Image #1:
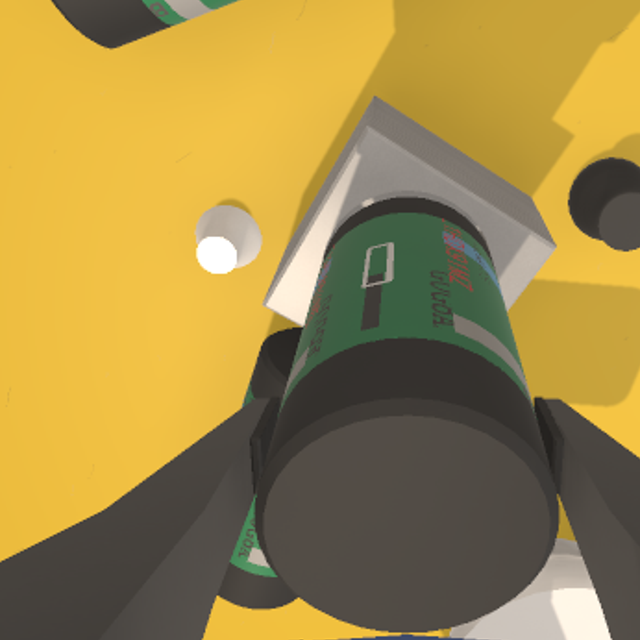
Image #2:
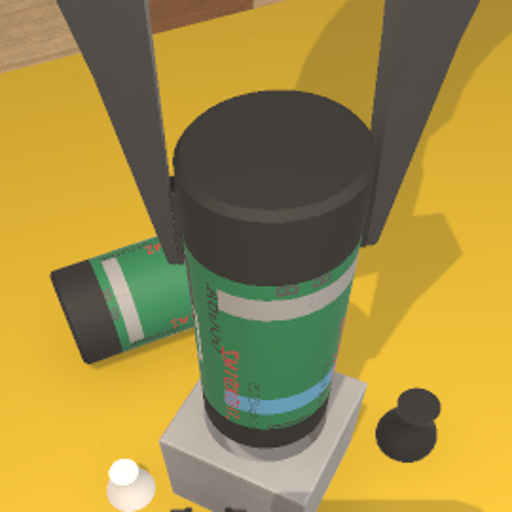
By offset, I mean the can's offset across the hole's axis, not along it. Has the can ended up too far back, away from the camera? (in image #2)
Yes
